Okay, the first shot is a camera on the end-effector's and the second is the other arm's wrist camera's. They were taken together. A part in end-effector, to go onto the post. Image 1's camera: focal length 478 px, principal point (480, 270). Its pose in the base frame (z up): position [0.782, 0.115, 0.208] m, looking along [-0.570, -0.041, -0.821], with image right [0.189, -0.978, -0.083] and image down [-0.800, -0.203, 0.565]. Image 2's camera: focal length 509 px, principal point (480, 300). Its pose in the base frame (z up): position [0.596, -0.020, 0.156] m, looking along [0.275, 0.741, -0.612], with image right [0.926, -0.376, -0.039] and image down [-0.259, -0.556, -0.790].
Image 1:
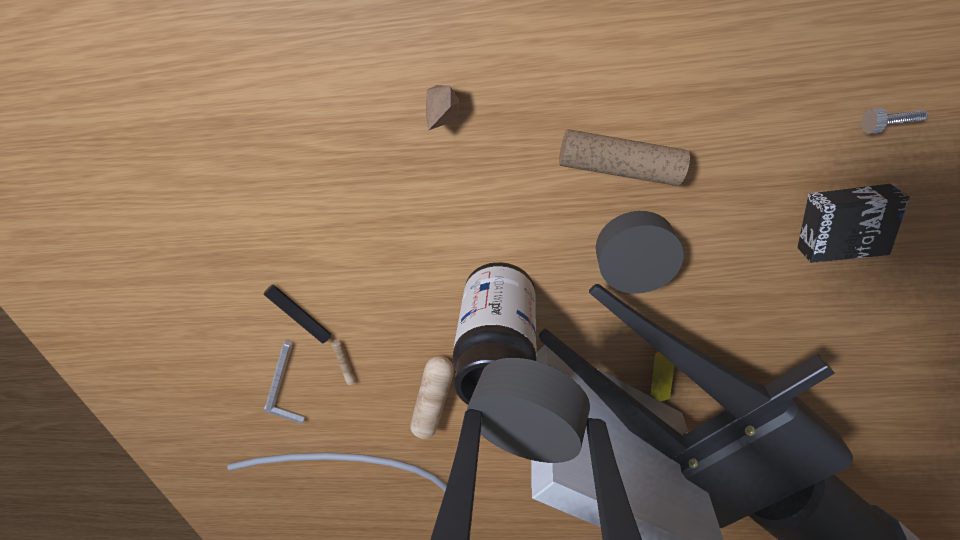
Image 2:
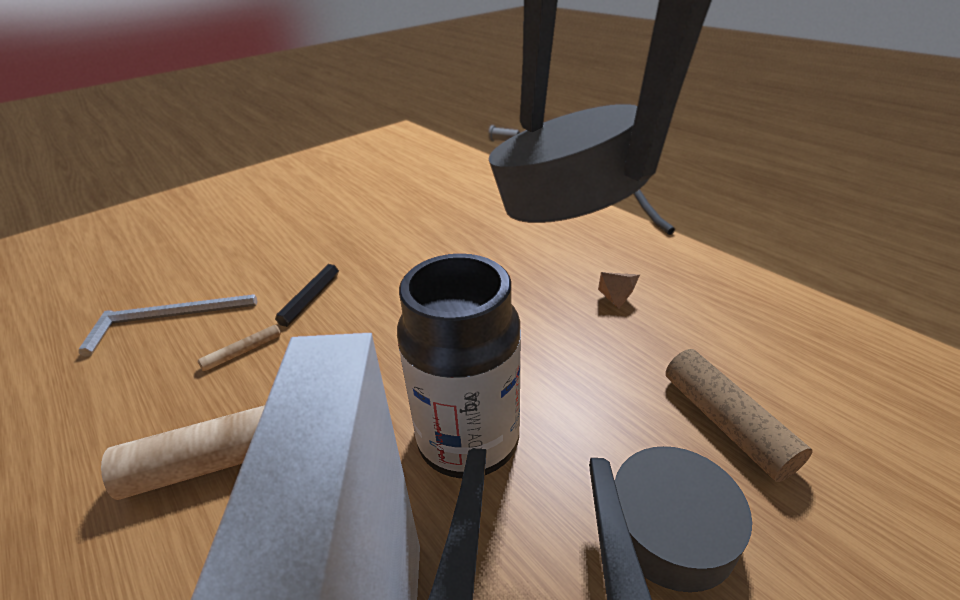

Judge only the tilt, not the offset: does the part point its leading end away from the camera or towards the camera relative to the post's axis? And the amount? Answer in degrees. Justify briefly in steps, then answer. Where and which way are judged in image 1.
Leading end at (534, 393)
10 mm back along its center line: (525, 419)
If it were straight, that would be at (534, 417)
The difference has a component of 3.4 px away from the camera
At about 2.04 px/mm, that's 3.4 / 2.04 = 1.7 mm
Its rear end leans asin(1.7 / 10) = 10° that way, so its leading end points towards the camera
Final answer: towards, 10°
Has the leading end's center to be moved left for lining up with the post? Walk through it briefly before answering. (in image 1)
Leading end at (534, 393), post at (491, 388)
Gap along the axis ≈ 26.2 mm
Pushed straight on, it lands at (533, 339)
Its miss has a component of 39.5 px right
Scale that way ≈ 2.52 px/mm
Offset = 39.5 / 2.52 = 15.7 mm
Final answer: yes
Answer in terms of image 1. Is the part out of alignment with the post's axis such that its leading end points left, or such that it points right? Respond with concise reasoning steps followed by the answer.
Leading end at (534, 393)
10 mm back along its center line: (525, 419)
If it were straight, that would be at (534, 417)
The difference has a component of 8.5 px left
At about 3.15 px/mm, that's 8.5 / 3.15 = 2.7 mm
Its rear end leans asin(2.7 / 10) = 16° that way, so its leading end points right
Final answer: right
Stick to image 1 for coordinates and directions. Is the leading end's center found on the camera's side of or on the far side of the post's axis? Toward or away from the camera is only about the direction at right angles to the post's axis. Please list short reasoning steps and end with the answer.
Image 1: leading end at (534, 393), post at (491, 388)
Image 2: leading end at (576, 188), post at (455, 282)
Let g be the gap along the axis, d the offset away from image 1's camera, and s the offset to the right in image 1
s ≈ 15.7 mm
In image 1 it looks 0.2 mm out along the axis: 0.75 g + 0.66 d - 0.03 s = 0.2
In image 2 it looks 21.2 mm out along the axis: 0.81 g - 0.28 d - 0.51 s = 21.2
Solving: g = 26.1 mm, d = -28.7 mm
Final answer: camera's side
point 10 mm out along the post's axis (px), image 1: (490, 407)
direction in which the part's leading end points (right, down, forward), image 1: [0.35, -0.66, 0.66]
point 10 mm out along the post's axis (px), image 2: (452, 252)
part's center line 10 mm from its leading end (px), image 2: (566, 150)
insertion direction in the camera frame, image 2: [0.04, 0.79, 0.61]
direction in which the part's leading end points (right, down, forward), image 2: [0.33, 0.82, 0.47]
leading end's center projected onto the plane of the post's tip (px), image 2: (569, 273)
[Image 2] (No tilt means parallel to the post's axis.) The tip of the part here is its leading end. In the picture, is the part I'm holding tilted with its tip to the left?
No
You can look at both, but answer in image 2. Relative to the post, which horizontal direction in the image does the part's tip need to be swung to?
Left
